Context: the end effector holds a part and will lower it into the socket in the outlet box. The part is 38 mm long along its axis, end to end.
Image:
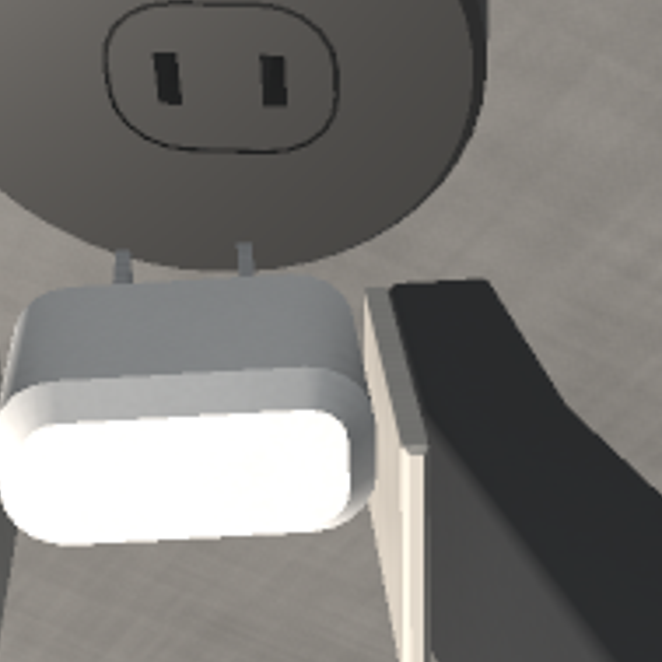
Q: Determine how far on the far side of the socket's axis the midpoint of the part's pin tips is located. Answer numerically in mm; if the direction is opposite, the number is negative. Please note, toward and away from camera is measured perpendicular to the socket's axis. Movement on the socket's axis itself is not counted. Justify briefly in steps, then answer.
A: Tip at (185, 272), socket at (220, 80)
Gap along the axis ≈ 28.7 mm
Pushed straight in, it lands at (223, 103)
Its miss has a component of 21.6 px away from the camera
Scale that way ≈ 6.52 px/mm
Offset = 21.6 / 6.52 = 3.3 mm
Answer: 3.3
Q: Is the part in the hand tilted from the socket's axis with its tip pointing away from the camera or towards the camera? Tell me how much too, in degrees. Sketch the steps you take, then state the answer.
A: If it were straight, the part would be seen about 46° from end-on
It's seen about 26° from end-on
Its rear end leans 46 - 26 = 20° towards the camera, so its tip points away from the camera
Answer: away, 20 degrees
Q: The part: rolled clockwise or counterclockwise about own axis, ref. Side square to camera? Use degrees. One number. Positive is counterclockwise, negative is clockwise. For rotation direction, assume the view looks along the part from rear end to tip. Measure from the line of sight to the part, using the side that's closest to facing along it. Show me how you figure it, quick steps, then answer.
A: Across its tip, its midline runs from (118, 276) to (252, 268)
Square to the camera, that would run from (118, 272) to (252, 272)
So it's rolled about 4° counterclockwise
Answer: 4
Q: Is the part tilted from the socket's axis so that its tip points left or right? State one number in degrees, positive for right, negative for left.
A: -5
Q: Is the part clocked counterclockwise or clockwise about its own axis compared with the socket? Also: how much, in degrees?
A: 0 degrees
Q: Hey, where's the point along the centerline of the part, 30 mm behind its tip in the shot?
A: (185, 424)
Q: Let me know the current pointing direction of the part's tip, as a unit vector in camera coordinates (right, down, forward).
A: [0.00, -0.40, 0.92]
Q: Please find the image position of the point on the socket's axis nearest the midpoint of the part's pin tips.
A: (181, 248)
